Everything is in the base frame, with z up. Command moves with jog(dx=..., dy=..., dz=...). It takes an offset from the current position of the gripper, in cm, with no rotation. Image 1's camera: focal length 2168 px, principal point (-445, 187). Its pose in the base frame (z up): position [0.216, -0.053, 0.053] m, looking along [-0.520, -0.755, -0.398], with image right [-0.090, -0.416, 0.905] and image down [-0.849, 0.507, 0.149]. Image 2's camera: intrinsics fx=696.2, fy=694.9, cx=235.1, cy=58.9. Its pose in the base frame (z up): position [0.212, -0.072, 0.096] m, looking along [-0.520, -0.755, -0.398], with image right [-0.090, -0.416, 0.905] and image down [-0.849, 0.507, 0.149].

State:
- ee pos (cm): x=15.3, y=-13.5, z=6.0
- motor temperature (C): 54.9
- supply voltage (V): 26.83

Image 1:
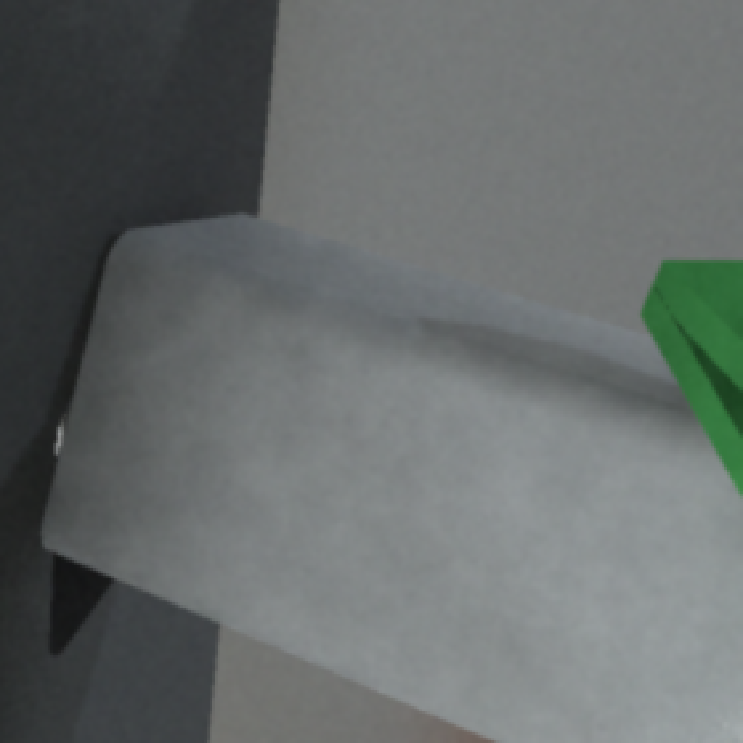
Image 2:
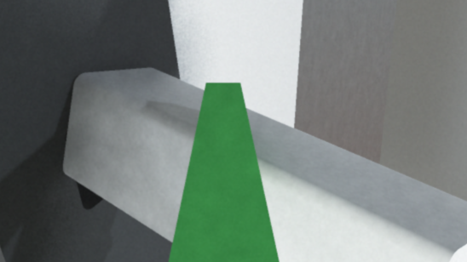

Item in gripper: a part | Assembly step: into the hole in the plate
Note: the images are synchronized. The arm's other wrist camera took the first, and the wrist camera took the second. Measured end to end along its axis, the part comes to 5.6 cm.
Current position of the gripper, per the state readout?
x=15.3, y=-13.5, z=6.0
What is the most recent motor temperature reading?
54.9 C
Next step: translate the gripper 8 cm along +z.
jog(dx=0.0, dy=0.0, dz=8.0)
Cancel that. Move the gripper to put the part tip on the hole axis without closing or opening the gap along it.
jog(dx=-0.5, dy=0.0, dz=0.0)
